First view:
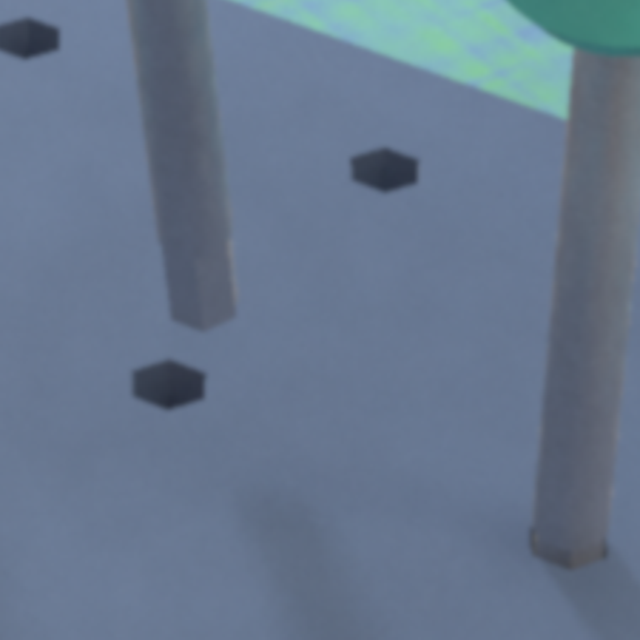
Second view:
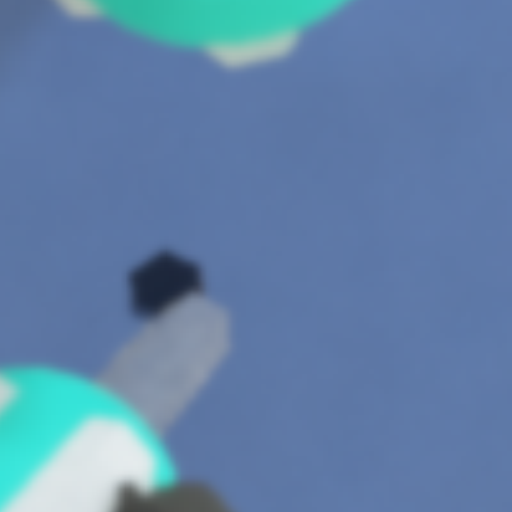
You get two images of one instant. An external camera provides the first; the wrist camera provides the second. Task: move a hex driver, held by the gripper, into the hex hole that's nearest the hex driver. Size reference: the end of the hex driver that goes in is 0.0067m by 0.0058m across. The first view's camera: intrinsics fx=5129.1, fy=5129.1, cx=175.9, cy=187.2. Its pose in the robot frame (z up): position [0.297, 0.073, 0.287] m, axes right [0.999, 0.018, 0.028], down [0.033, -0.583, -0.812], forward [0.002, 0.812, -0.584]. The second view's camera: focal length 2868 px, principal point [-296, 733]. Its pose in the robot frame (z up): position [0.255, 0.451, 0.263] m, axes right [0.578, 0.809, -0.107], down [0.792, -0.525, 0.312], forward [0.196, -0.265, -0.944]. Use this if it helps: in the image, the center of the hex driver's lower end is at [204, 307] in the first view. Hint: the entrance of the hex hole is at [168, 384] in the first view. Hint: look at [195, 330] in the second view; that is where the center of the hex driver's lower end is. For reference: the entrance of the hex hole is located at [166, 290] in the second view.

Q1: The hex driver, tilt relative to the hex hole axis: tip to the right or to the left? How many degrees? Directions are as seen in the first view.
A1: right, 6°
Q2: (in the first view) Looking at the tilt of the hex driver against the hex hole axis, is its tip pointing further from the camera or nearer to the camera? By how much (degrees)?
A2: further, 11°
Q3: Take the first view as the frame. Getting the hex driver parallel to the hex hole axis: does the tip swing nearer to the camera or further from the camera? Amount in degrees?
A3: nearer, 11°
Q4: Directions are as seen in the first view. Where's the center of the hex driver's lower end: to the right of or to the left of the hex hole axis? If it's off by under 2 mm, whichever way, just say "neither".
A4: right
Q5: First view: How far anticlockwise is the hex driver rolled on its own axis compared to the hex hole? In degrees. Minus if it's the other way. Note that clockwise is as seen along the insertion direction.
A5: 0
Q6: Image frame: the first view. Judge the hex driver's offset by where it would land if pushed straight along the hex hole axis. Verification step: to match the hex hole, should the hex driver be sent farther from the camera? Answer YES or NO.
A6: NO
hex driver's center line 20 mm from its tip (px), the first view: [185, 152]
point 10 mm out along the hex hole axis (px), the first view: [171, 295]
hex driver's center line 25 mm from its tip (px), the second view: [143, 390]
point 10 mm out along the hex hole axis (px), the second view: [171, 310]
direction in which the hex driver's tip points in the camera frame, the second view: [0.32, -0.32, 0.89]
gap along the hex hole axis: 8.3 mm
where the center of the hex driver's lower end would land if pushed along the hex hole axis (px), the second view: [190, 313]
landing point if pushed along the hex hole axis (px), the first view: [201, 381]
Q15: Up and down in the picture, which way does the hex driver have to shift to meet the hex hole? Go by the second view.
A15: Up
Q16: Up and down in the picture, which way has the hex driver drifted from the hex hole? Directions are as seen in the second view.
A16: Down
